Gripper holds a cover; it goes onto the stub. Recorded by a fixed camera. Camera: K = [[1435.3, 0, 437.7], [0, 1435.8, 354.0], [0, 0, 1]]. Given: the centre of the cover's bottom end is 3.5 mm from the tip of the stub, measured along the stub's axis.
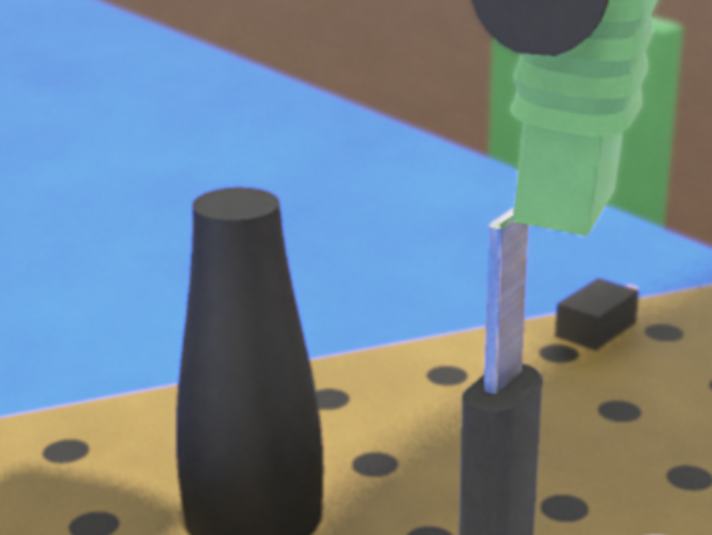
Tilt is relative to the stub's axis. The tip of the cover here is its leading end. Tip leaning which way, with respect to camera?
Away from the camera.

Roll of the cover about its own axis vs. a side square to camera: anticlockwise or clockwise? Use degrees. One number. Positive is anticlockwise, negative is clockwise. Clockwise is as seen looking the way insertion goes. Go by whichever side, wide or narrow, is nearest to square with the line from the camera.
-11

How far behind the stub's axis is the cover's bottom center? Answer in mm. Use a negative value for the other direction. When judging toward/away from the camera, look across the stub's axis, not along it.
-5

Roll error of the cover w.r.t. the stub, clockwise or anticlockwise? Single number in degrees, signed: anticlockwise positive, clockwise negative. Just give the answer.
13

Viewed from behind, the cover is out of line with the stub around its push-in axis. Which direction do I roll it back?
Clockwise

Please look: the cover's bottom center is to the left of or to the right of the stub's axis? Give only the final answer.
right

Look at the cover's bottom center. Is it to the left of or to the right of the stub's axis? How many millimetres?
8 mm right
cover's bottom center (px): (564, 205)
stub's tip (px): (509, 213)
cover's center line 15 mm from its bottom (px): (577, 108)
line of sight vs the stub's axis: 67 degrees
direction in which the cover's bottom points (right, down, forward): [-0.07, 0.86, 0.50]
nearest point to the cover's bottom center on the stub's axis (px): (510, 191)
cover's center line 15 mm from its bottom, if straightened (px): (570, 106)
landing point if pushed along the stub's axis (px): (563, 227)
